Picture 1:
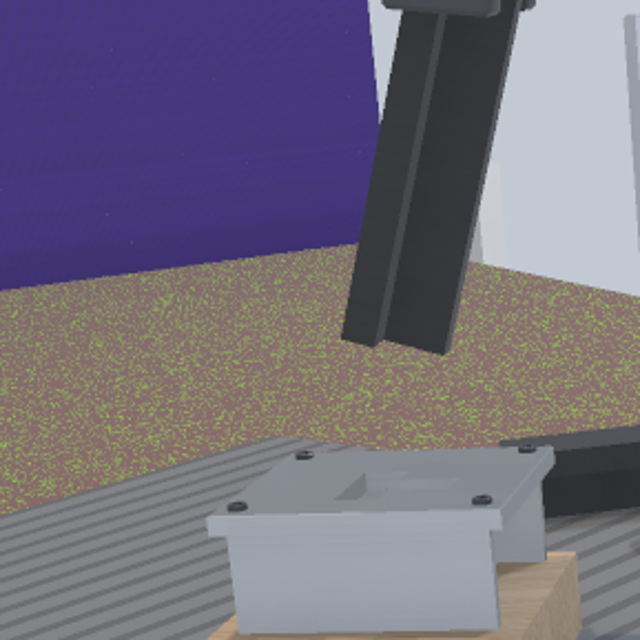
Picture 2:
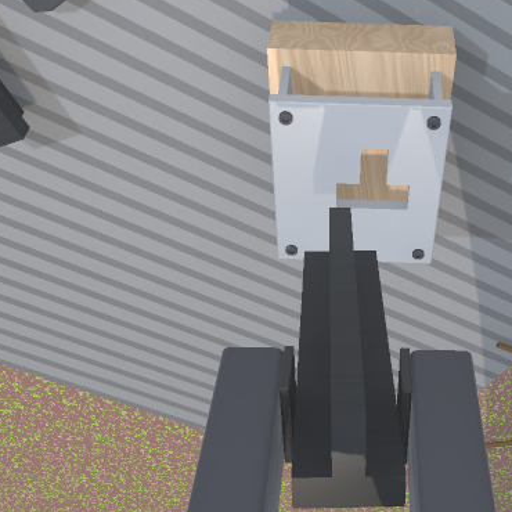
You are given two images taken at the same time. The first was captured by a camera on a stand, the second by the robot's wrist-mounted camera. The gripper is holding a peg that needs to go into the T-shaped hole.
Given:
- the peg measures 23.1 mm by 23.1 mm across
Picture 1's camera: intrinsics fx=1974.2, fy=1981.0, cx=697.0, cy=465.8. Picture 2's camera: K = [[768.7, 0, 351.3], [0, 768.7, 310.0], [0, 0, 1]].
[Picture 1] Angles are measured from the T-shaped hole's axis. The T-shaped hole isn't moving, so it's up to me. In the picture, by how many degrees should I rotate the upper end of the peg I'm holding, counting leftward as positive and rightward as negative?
16°

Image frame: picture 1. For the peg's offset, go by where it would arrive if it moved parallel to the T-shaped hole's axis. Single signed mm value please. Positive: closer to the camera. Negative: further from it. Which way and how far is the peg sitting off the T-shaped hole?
-10.1

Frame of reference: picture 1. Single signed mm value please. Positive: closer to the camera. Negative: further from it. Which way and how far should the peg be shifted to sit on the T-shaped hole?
10.1

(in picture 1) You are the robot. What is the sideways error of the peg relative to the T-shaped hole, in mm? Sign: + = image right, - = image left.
+3.1 mm

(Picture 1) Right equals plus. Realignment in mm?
-3.1 mm

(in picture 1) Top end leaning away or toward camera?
toward
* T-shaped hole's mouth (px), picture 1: [401, 484]
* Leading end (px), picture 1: [400, 340]
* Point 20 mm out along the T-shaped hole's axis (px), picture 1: [393, 402]
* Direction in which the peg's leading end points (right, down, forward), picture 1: [-0.23, 0.92, 0.31]
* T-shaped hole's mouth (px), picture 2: [373, 179]
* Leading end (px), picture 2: [340, 241]
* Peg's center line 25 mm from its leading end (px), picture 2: [341, 276]
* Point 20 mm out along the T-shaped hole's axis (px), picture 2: [373, 216]
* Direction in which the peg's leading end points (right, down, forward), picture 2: [-0.03, -0.49, 0.87]
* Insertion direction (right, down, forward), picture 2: [0.02, -0.73, 0.69]
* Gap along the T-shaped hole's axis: 32.8 mm
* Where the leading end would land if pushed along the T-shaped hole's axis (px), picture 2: [343, 178]
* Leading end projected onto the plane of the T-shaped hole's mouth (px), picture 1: [413, 473]

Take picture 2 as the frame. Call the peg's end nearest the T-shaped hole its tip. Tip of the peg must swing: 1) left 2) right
2

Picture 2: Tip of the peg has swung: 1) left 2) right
1
